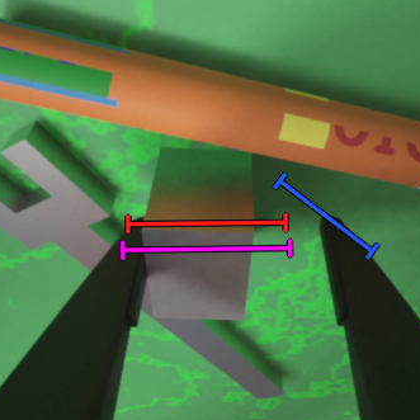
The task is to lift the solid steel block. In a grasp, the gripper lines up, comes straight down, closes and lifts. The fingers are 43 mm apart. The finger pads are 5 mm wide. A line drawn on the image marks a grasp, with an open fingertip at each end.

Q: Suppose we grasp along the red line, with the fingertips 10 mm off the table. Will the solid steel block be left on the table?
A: No.
